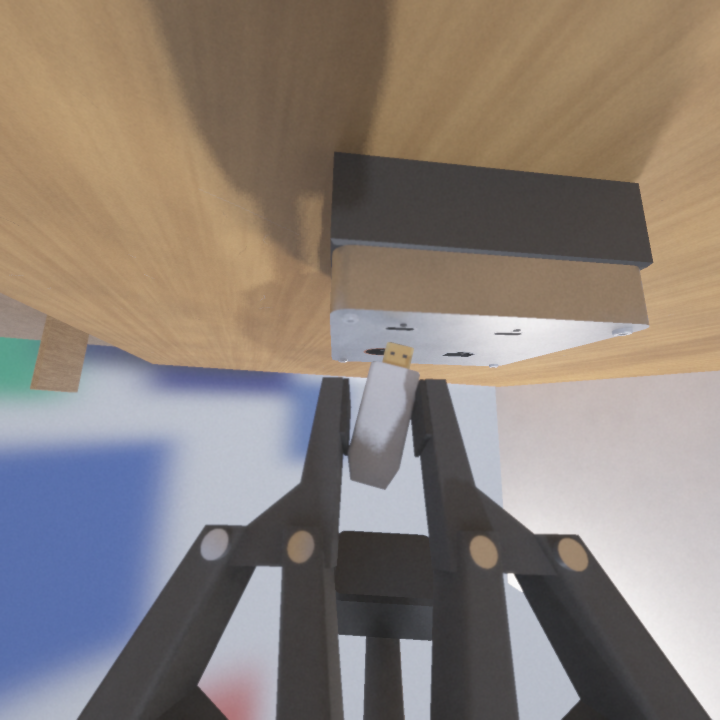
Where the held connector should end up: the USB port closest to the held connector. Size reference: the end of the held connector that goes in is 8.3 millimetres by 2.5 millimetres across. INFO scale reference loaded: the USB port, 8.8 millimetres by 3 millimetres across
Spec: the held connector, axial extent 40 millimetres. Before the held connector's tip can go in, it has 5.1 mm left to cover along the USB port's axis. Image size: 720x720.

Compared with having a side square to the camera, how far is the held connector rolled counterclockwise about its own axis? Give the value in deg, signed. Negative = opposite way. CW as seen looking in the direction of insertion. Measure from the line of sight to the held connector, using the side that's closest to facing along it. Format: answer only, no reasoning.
-4
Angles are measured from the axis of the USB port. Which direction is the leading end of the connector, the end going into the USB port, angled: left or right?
right
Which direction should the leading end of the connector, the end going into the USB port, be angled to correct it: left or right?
left
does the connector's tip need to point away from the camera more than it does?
no
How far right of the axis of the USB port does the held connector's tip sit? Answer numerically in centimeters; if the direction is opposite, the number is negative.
0.02
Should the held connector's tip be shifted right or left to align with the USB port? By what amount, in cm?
left, 0.02 cm
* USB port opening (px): (399, 328)
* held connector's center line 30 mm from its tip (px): (376, 446)
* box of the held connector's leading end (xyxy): [387, 341, 414, 349]
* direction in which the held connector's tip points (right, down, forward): [0.25, -0.95, 0.20]
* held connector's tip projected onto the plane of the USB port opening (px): (400, 328)
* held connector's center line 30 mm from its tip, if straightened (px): (401, 449)
